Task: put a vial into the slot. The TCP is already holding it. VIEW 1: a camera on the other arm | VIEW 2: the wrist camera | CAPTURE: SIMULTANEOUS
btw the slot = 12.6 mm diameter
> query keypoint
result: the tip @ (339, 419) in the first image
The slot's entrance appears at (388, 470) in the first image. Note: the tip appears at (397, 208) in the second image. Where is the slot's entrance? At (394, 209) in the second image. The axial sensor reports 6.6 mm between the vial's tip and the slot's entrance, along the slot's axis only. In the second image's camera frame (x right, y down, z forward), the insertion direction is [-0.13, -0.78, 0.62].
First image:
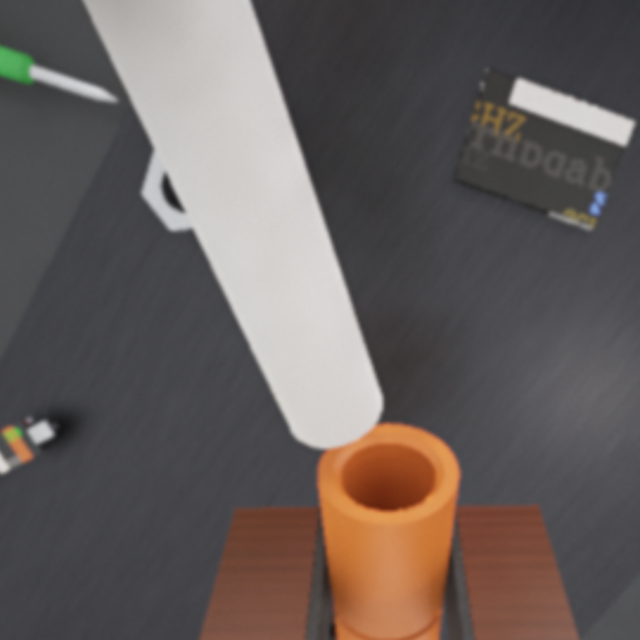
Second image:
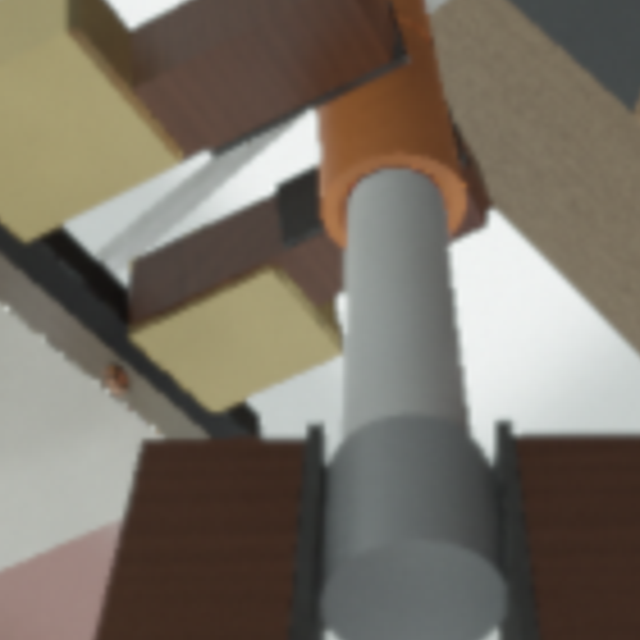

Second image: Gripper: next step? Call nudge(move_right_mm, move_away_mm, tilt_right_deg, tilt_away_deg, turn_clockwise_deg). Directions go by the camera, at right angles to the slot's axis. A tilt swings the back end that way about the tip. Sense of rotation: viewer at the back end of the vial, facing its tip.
nudge(-0.3, 6.5, 3, 15, 0)
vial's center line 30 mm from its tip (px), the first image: (234, 160)
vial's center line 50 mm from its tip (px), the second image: (410, 517)
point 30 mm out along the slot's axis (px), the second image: (422, 402)
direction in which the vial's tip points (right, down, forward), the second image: [-0.05, -0.60, 0.80]
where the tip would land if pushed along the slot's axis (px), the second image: (391, 170)
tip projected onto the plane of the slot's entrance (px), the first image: (342, 457)
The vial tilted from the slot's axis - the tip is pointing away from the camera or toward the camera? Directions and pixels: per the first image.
toward
